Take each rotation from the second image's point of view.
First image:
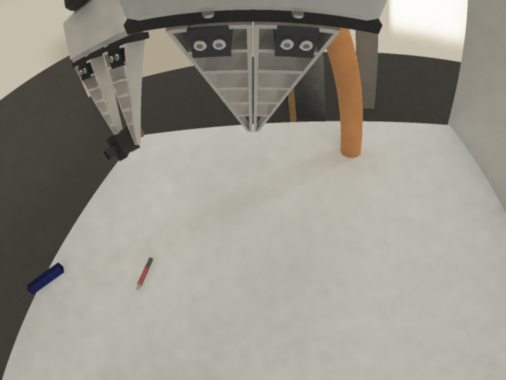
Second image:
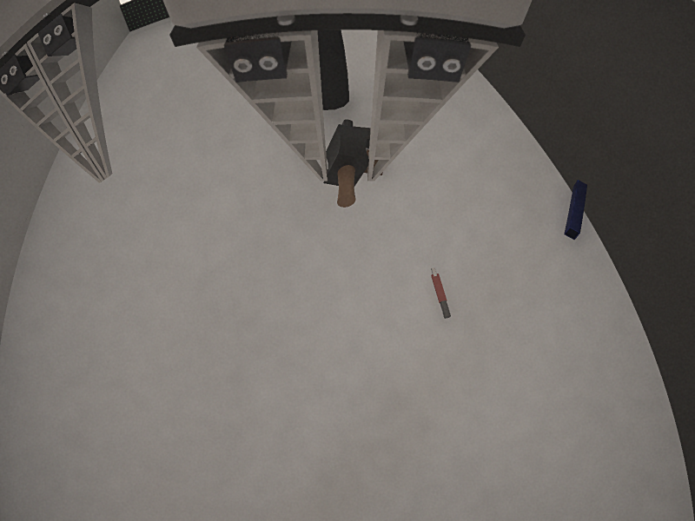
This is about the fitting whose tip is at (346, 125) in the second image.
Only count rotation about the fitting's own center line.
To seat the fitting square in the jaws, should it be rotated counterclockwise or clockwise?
counterclockwise
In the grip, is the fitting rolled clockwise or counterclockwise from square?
clockwise
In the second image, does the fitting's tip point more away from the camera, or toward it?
away
